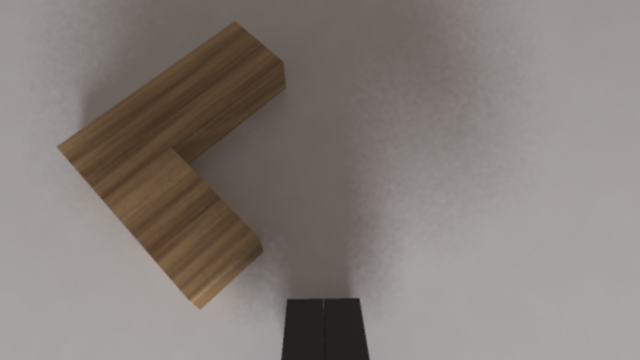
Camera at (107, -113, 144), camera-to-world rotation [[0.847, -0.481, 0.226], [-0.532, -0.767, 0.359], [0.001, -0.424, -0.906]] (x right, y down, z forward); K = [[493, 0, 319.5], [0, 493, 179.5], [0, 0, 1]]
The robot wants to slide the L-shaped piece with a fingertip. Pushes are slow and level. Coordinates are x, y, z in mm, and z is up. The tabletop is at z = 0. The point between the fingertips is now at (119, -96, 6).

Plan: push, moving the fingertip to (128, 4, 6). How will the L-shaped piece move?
It slides, and turns counterclockwise by about 45° (seen from above).

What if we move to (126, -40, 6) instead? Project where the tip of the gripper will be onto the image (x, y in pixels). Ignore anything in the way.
(248, 159)
